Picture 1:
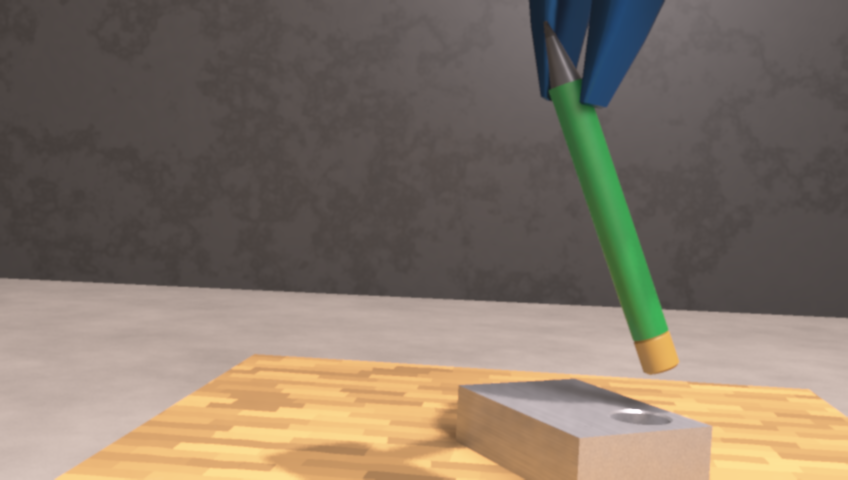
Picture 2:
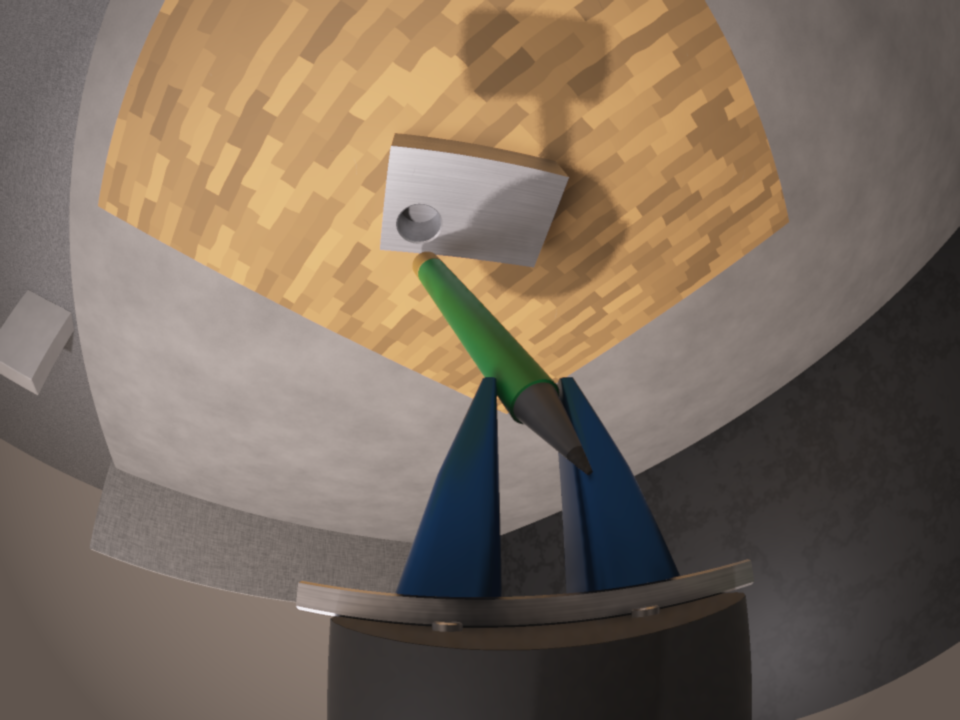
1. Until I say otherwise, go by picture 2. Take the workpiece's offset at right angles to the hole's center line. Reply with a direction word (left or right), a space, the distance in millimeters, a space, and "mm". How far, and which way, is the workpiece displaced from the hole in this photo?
right 3.0 mm
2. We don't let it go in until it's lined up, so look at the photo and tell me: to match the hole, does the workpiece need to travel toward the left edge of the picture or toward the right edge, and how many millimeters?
Toward the left edge, 3.0 mm
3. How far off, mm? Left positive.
-3.0 mm
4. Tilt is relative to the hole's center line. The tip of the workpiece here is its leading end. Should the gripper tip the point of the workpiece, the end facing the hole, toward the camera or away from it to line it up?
Toward the camera
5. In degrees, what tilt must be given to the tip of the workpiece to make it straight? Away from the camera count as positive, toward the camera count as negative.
-17°
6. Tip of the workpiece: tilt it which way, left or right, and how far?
13° to the right
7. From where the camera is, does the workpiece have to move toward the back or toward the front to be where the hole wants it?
front
